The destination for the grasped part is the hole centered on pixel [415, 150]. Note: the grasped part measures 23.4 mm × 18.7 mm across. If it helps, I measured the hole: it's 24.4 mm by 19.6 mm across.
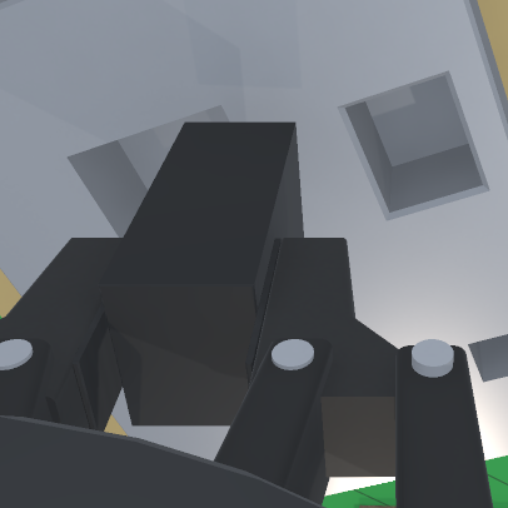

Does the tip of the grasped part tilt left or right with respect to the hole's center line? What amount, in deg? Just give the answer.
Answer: Left, 1 degree

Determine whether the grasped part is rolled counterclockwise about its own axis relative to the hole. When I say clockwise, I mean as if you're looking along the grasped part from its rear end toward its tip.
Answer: No

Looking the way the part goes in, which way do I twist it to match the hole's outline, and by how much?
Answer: Counterclockwise, 20°

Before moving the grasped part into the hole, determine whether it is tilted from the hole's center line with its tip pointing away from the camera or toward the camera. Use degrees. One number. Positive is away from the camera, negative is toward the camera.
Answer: 2

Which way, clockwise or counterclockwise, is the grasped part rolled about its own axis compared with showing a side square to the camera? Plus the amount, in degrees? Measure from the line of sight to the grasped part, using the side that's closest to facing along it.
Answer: Counterclockwise, 21 degrees

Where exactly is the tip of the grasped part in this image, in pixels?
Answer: (247, 182)

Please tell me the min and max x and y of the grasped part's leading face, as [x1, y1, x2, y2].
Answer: [185, 121, 304, 238]

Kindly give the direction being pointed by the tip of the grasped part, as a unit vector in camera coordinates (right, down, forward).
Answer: [0.00, -0.53, 0.85]

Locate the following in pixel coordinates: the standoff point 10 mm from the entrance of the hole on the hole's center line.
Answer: (415, 175)

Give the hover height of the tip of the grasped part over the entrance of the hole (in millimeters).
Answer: 15 mm

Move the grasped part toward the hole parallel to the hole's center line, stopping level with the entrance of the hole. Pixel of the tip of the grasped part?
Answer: (260, 144)

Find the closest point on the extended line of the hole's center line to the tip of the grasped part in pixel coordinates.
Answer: (415, 189)

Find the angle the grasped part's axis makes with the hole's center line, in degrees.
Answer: 2 degrees
